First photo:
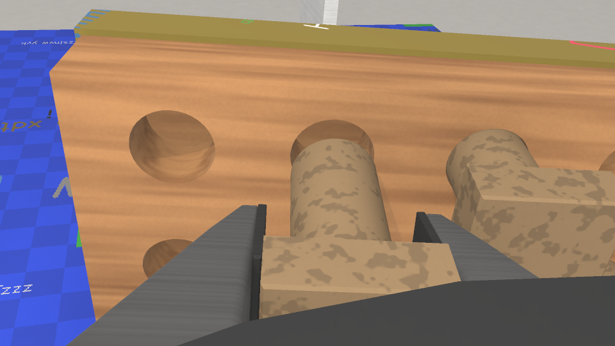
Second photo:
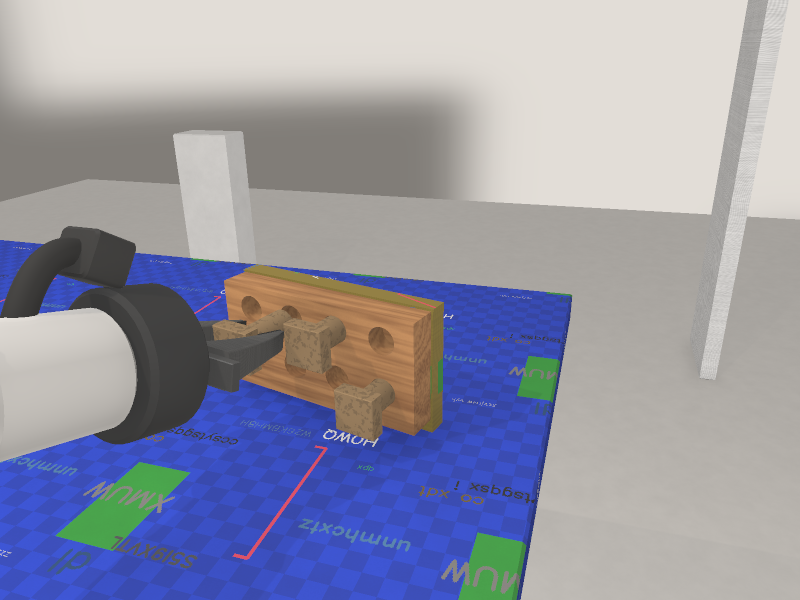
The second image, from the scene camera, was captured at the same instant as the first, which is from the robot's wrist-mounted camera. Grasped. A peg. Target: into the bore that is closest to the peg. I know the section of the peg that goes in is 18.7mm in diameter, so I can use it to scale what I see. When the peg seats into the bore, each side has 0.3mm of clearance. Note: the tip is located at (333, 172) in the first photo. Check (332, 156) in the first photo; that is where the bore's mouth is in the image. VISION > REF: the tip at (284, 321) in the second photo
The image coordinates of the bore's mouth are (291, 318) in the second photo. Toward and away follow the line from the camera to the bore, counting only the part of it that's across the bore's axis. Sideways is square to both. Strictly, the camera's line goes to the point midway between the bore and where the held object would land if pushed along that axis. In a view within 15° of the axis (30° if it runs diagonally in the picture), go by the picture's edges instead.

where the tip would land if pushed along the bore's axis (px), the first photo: (331, 156)
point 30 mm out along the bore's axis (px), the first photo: (341, 241)
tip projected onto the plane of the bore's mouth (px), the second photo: (290, 318)
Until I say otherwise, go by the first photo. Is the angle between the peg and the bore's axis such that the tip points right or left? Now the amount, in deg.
0.0°
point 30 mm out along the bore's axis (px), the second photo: (260, 334)
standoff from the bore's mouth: 6 mm
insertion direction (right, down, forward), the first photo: [-0.02, -0.55, 0.83]
